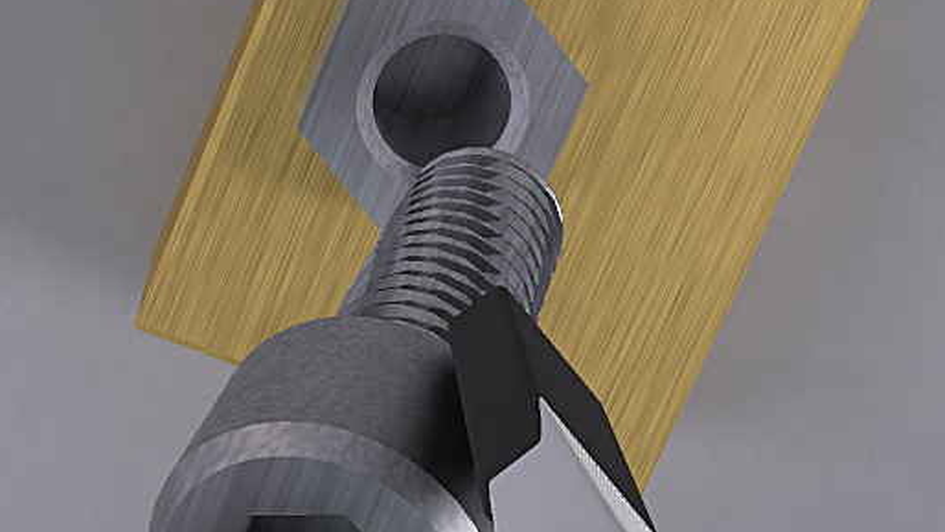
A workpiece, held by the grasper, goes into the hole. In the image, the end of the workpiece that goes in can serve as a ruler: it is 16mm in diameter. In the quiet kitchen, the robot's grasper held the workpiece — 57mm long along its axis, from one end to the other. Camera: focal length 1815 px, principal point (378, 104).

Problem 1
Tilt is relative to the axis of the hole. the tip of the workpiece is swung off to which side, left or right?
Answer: right

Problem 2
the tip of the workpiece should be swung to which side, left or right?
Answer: left

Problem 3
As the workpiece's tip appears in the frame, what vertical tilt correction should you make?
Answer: Tip tilted down

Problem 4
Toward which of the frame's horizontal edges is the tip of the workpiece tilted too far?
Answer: Toward the top edge

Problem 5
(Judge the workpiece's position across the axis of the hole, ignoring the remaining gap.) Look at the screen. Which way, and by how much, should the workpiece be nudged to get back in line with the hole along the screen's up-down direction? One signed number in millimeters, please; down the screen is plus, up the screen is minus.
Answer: -1.9 mm

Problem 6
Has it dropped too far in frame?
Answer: Yes

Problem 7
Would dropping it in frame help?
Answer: No
